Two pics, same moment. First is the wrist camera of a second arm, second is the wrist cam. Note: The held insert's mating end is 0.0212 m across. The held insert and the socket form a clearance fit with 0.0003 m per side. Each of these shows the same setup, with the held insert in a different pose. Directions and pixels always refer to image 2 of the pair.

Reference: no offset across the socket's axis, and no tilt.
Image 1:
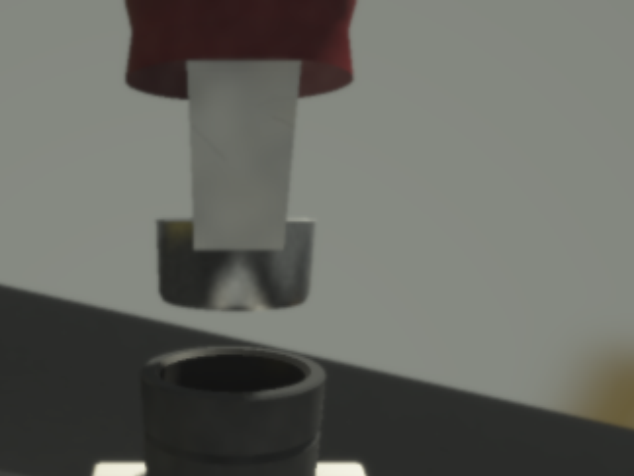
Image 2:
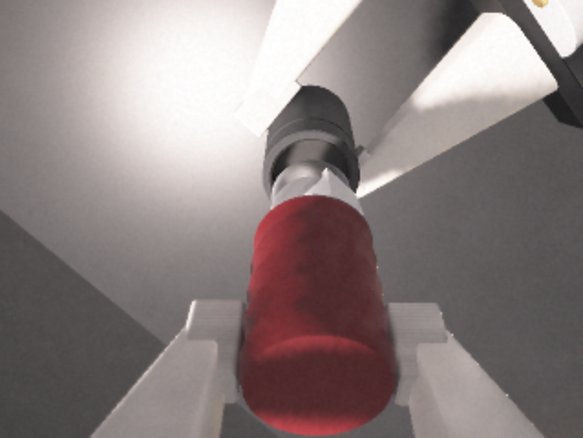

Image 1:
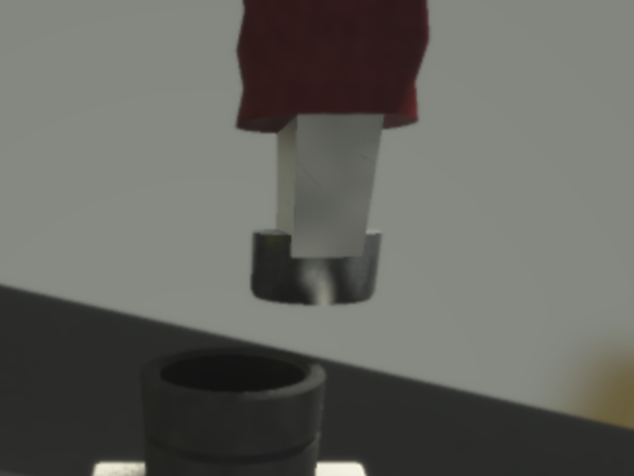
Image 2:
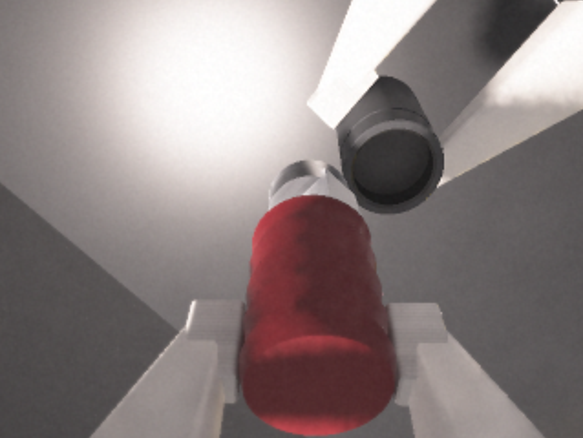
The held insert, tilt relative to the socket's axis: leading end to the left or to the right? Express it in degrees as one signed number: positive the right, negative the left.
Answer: -1

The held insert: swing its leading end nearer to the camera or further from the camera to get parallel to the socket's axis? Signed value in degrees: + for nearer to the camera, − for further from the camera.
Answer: 0
